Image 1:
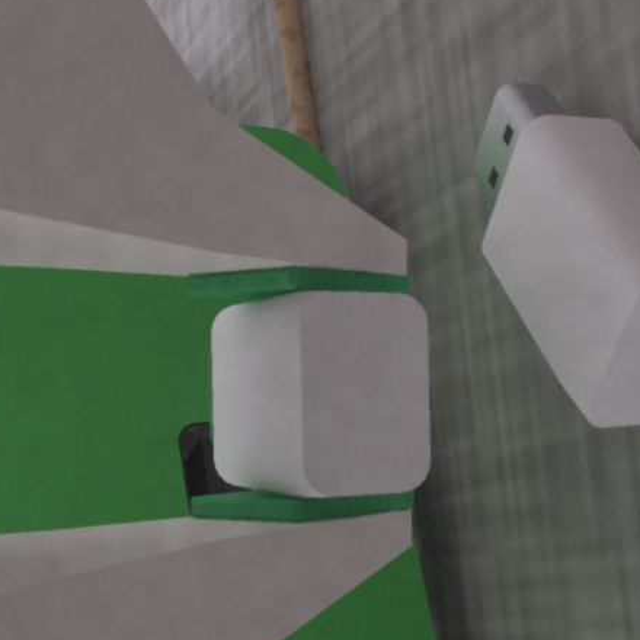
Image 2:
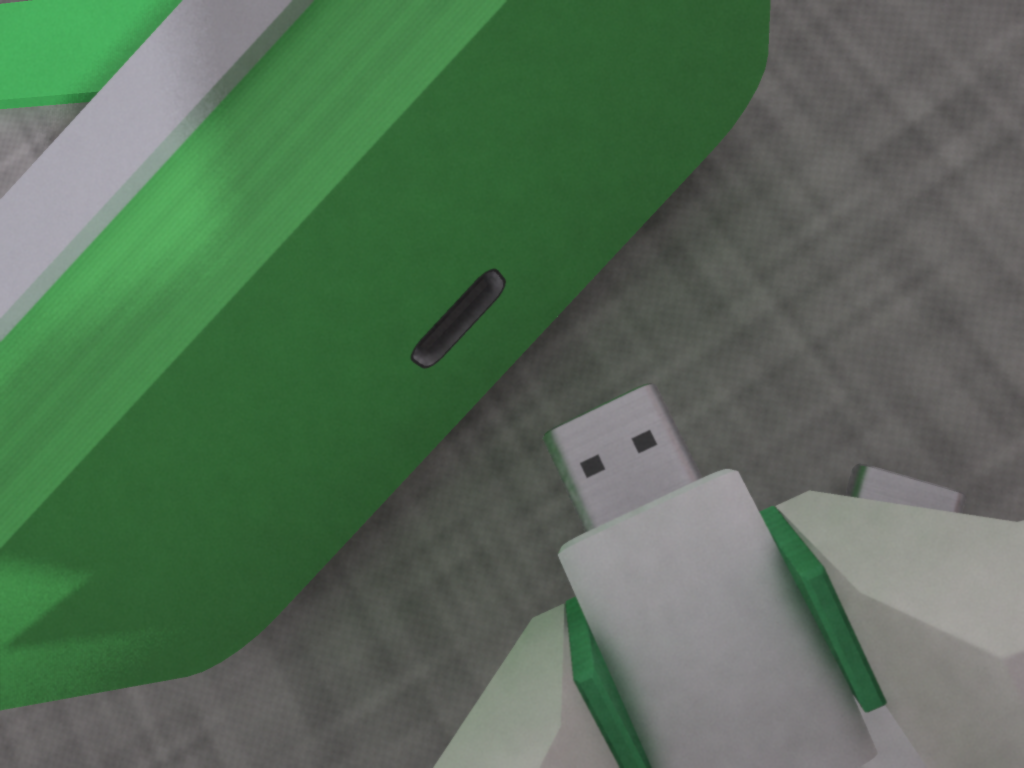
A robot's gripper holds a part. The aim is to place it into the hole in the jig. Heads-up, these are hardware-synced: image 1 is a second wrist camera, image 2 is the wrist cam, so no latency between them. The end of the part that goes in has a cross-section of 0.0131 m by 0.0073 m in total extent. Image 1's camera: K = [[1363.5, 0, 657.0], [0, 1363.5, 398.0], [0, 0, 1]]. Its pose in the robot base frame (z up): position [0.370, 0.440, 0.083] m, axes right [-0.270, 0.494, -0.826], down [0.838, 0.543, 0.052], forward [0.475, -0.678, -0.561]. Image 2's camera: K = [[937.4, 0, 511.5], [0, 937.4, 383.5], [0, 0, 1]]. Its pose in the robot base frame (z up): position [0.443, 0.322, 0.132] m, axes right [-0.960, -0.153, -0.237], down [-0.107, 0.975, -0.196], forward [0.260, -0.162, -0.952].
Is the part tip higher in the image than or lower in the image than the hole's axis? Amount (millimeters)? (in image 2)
Higher, 3.0 mm

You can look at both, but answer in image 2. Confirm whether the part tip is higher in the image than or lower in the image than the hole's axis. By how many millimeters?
Higher, 3.0 mm

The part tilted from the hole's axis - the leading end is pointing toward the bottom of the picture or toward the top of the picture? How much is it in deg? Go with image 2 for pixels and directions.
Up, 21°

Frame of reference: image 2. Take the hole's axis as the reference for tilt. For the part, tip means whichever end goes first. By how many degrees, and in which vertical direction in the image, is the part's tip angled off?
21° up

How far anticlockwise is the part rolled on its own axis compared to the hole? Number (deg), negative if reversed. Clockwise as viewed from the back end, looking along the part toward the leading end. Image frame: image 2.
-2

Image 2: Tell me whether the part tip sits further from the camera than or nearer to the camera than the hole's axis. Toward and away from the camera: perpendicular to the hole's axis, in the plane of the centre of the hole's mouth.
Nearer

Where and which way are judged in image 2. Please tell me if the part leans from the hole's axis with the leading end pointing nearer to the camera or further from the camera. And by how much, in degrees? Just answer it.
Further, 1°
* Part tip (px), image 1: [240, 395]
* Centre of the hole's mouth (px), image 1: [216, 473]
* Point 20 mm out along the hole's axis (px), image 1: [260, 418]
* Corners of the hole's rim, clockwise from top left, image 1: [179, 426], [237, 423], [254, 520], [194, 526]
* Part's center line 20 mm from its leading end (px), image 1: [296, 394]
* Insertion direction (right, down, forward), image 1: [-0.51, 0.36, 0.78]
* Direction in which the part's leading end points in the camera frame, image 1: [-0.55, 0.00, 0.83]
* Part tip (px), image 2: [600, 413]
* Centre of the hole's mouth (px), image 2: [459, 319]
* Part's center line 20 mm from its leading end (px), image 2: [684, 589]
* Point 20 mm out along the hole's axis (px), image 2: [583, 436]
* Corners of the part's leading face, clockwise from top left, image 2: [538, 434], [653, 378], [658, 393], [550, 445]
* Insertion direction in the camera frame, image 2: [-0.69, -0.65, 0.31]
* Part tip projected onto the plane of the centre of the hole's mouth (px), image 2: [472, 295]
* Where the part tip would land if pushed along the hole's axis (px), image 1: [198, 452]

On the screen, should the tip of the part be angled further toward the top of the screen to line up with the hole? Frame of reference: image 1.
No

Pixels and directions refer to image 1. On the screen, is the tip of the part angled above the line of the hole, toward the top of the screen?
Yes
